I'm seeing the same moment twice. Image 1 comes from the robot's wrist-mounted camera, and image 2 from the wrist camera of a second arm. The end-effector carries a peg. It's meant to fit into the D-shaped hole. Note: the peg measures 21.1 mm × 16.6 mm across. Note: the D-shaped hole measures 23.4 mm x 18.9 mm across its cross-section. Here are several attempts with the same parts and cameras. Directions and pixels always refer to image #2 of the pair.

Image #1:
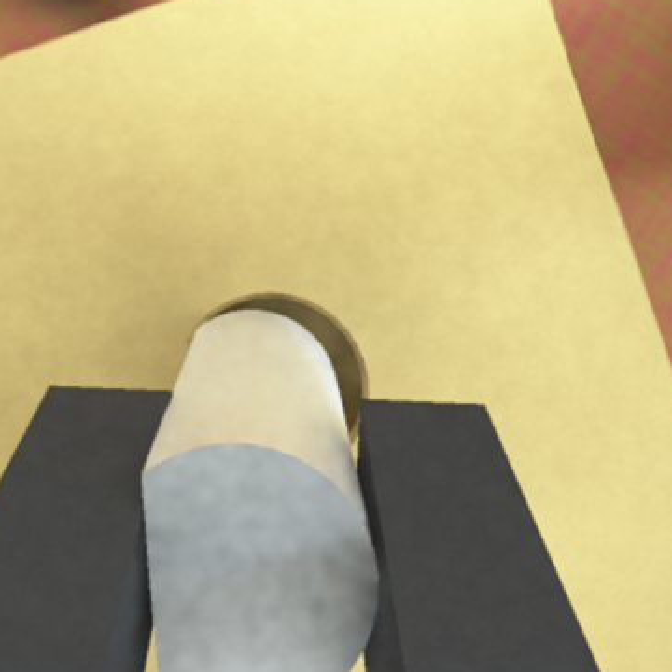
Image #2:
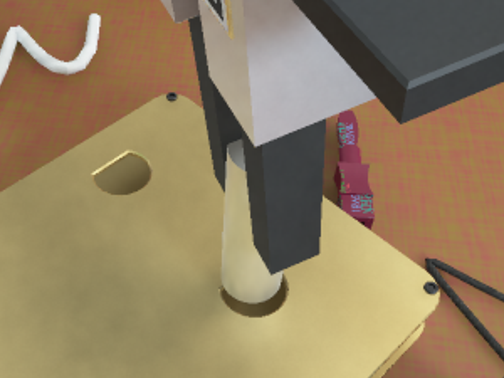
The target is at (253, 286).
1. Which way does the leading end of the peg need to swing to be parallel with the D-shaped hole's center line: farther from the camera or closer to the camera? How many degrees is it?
1 deg closer

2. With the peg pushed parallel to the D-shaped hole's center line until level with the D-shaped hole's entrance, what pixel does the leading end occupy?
(250, 281)

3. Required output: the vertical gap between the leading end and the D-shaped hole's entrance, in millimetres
3

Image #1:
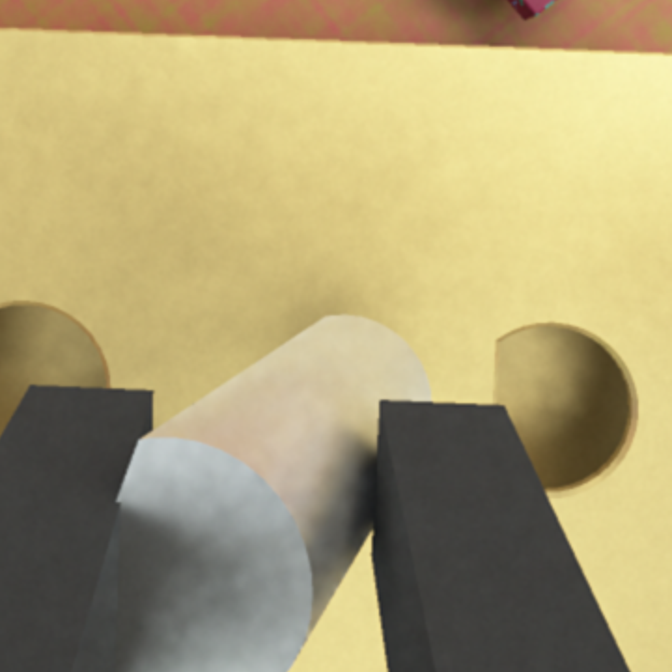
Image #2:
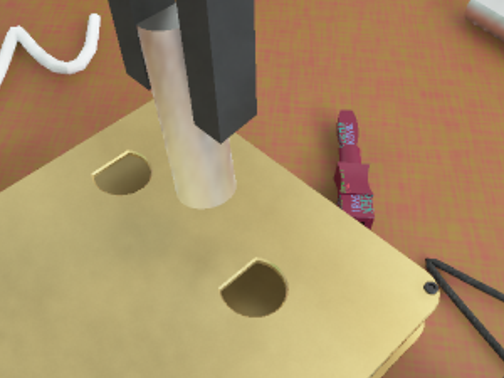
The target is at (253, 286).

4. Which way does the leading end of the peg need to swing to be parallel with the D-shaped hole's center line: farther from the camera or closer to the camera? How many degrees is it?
9 deg farther

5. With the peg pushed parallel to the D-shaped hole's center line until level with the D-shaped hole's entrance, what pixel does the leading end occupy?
(205, 228)

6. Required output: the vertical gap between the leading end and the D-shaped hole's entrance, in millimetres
23

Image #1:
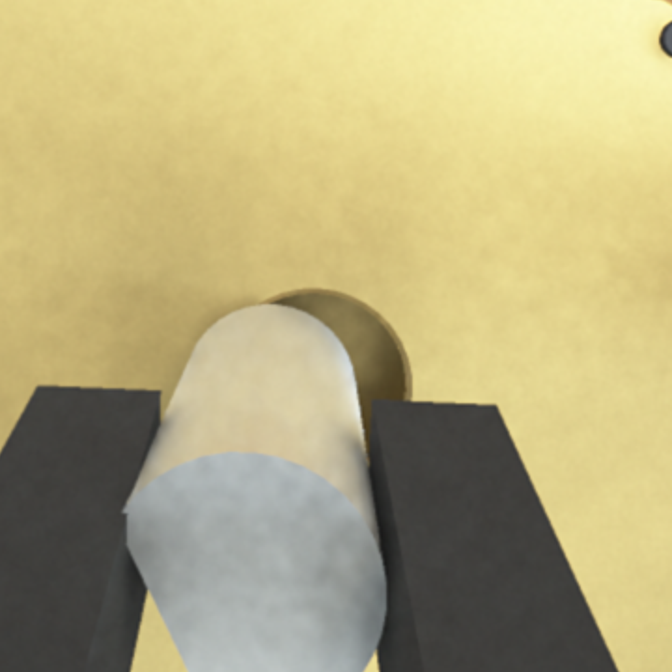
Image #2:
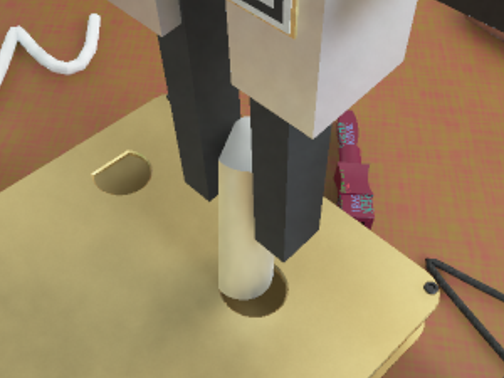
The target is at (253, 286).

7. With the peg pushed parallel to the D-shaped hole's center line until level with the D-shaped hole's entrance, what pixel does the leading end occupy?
(242, 276)

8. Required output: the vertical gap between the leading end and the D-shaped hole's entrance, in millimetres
2

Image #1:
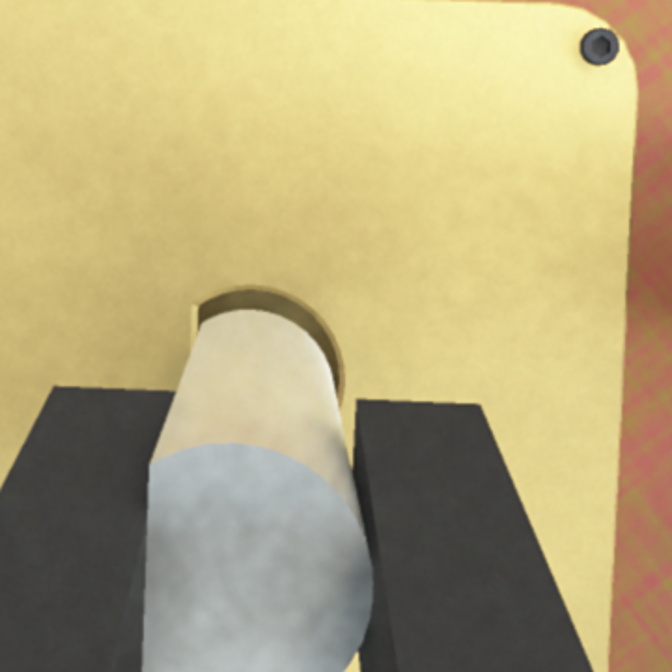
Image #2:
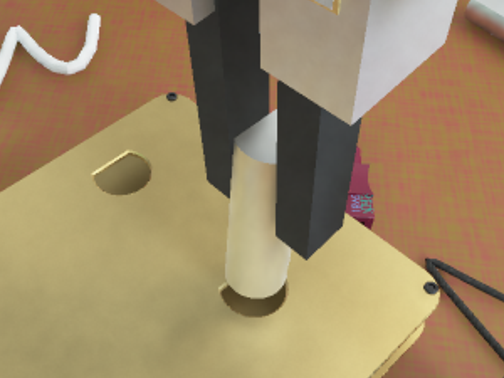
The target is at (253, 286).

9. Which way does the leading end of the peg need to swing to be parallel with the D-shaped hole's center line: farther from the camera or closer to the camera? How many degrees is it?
0 deg

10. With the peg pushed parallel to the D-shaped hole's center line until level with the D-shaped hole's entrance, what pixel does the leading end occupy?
(253, 286)

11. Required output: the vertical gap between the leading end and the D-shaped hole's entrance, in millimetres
10

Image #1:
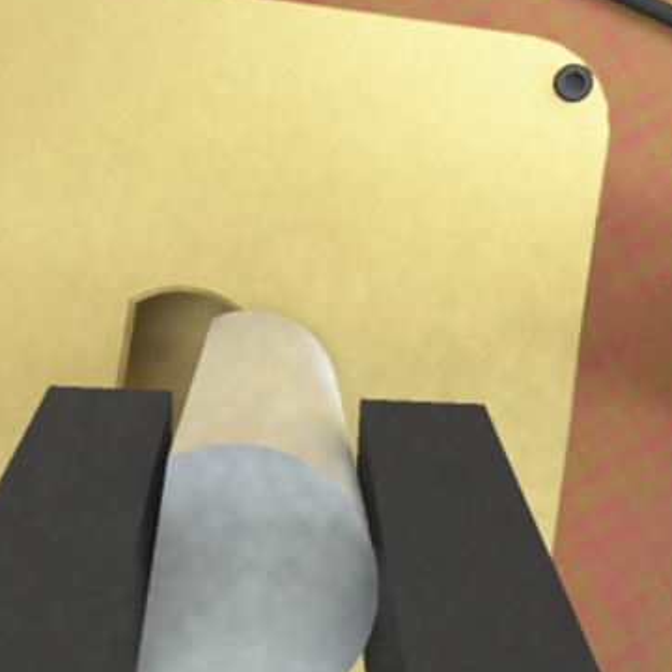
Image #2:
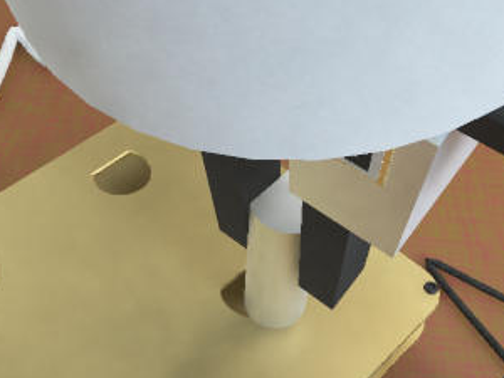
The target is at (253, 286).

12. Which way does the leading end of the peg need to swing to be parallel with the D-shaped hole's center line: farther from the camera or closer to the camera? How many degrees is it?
8 deg closer

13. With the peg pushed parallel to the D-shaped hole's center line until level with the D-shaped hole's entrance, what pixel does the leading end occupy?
(273, 302)

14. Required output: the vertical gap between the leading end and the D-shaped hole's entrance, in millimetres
2

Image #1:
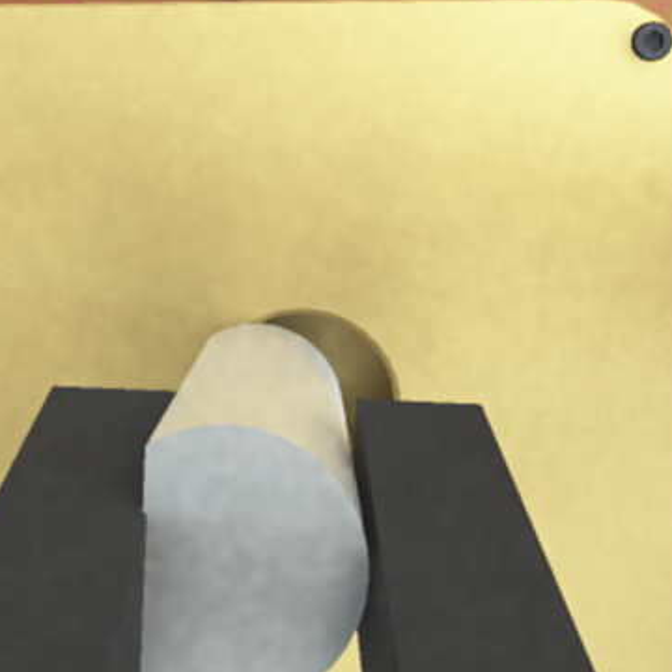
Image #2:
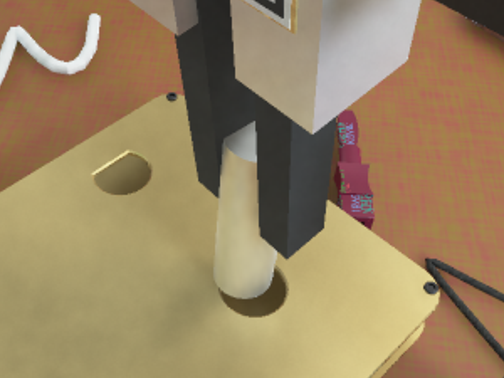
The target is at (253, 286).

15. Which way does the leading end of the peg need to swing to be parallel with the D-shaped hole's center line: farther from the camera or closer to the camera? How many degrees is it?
3 deg farther

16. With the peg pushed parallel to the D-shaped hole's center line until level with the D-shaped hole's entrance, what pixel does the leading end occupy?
(242, 276)

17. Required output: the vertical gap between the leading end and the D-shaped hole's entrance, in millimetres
2
